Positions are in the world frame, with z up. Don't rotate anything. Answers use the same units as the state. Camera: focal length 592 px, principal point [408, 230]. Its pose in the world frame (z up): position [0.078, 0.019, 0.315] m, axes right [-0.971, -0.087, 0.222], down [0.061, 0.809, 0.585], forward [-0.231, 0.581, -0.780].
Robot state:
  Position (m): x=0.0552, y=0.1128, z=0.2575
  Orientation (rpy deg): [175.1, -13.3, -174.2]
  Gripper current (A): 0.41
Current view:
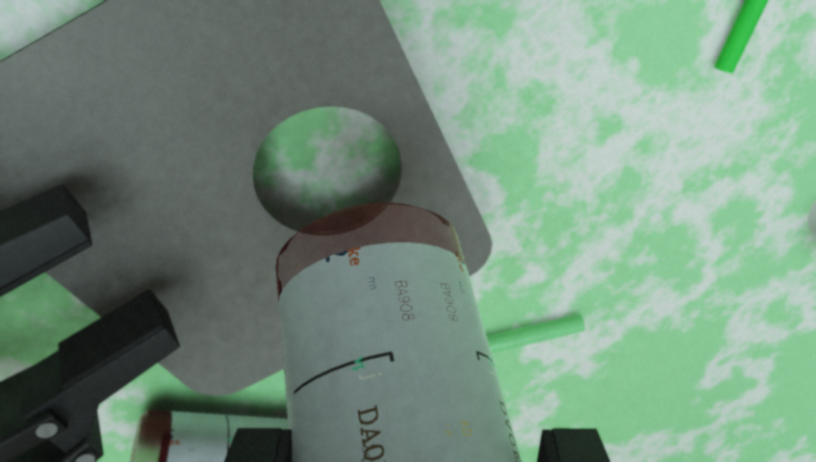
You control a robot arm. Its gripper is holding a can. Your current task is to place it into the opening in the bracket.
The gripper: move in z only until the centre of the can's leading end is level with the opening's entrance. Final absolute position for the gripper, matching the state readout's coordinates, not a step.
x=0.0552, y=0.1128, z=0.2114
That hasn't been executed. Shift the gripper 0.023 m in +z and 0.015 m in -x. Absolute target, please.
x=0.0402, y=0.1128, z=0.2805
